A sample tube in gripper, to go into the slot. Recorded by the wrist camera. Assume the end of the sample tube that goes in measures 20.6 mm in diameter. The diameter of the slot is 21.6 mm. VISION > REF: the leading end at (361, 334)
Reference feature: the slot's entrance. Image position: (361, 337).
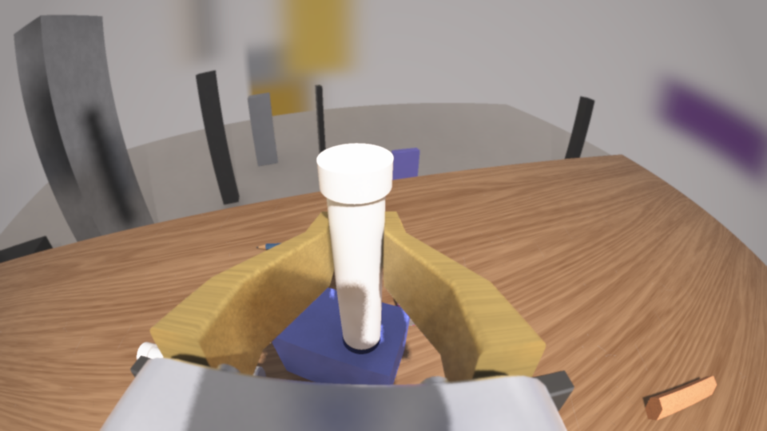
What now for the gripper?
It's lined up and straight, so slide it straight in.
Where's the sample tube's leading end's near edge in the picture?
(362, 348)
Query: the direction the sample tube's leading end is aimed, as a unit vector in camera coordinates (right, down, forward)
[-0.02, 0.82, 0.58]
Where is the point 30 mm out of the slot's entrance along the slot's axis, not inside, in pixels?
(359, 306)
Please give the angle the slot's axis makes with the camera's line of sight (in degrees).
32°
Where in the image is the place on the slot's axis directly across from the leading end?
(361, 333)
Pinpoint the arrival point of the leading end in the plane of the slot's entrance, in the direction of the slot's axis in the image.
(361, 338)
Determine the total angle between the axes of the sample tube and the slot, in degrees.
0°
